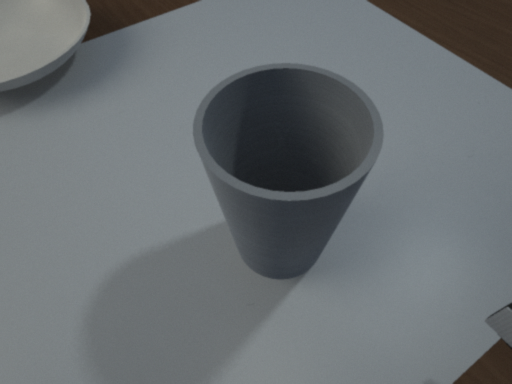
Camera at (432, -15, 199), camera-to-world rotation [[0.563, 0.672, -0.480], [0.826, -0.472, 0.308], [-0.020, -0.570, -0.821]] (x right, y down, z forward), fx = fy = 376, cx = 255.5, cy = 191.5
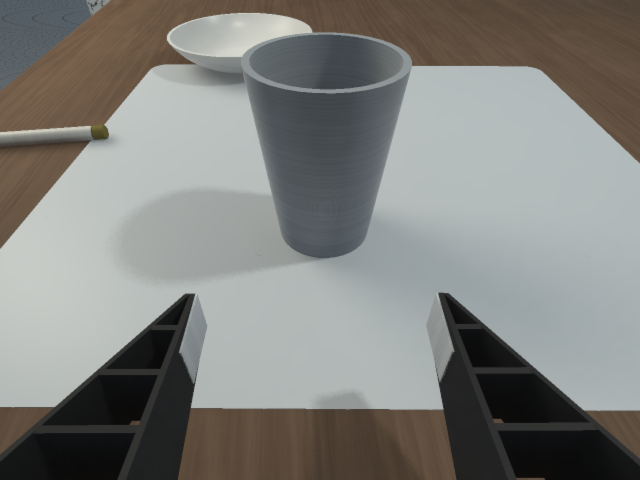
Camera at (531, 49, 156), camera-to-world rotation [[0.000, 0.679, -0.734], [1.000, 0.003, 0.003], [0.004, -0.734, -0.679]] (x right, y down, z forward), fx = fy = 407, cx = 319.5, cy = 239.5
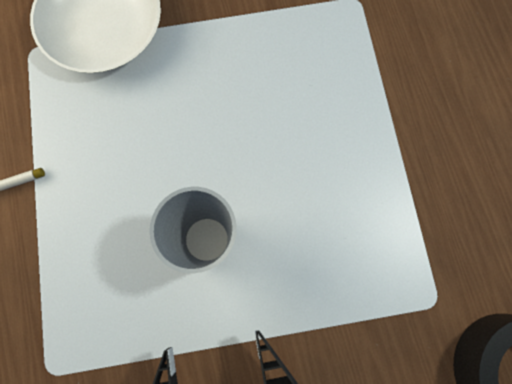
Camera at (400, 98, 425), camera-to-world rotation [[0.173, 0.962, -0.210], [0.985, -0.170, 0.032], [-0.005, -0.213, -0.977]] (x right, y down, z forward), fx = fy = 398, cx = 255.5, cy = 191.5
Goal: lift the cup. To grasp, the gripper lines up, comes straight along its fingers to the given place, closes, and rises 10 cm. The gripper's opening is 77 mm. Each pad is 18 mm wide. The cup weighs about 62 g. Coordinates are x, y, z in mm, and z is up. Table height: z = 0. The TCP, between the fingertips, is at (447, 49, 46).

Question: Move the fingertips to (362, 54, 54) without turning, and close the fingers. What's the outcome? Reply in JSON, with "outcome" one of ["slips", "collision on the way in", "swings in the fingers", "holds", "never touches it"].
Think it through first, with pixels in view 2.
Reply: Open fingertips: (248, 157) and (409, 157)
Their height above the table: 54 mm
Way in: clear.
The fingers overlap it by 22 mm from their tips.
Width at the pads: 59 mm
Once gripped, the pads press on it about 20° from head-on.
Weight: about 62 g
Center of mass: (324, 159)
The pads can hold that.
Answer: {"outcome": "holds"}

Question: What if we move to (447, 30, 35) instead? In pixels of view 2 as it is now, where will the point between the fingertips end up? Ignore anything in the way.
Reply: (264, 328)

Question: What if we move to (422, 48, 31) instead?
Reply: (314, 283)
